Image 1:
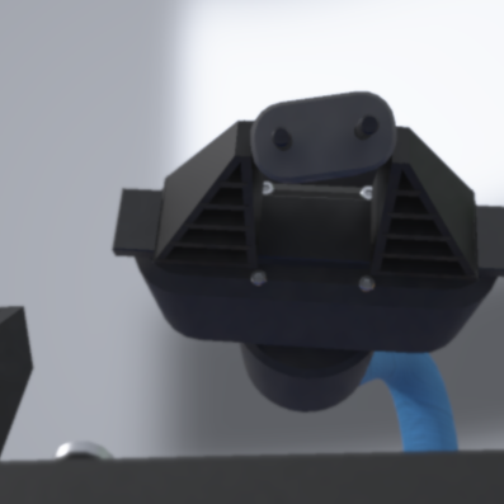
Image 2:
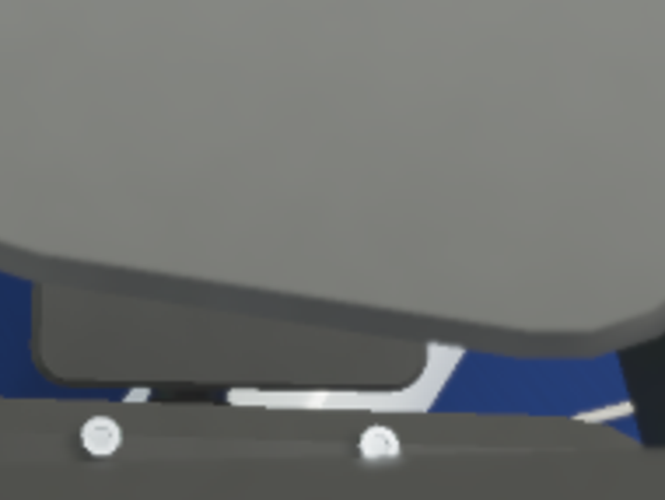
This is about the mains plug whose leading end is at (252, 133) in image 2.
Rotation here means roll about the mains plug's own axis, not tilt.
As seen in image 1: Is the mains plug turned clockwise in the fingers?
no
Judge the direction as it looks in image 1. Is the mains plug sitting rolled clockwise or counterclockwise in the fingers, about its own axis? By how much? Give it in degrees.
10.1 deg counterclockwise
